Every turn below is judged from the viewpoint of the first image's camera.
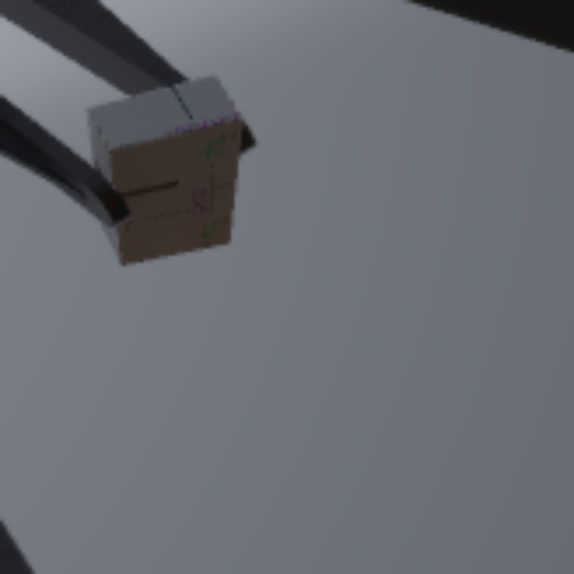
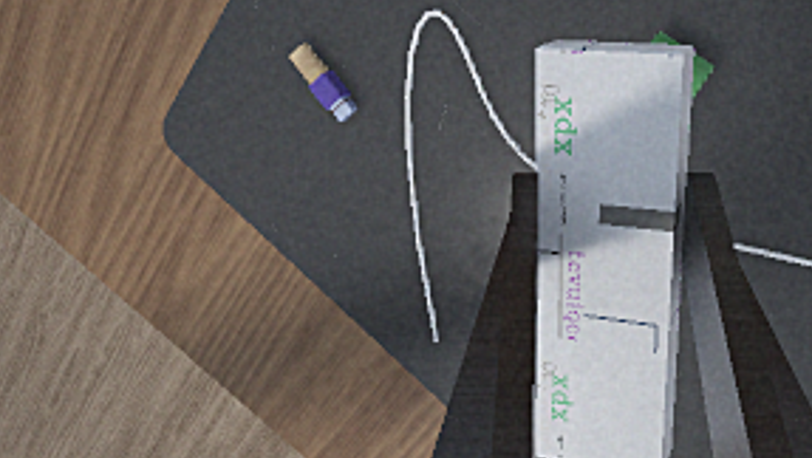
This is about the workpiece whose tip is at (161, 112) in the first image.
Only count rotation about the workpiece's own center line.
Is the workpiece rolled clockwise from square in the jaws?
yes

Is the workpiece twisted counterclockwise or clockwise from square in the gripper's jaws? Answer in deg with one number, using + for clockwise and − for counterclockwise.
+18
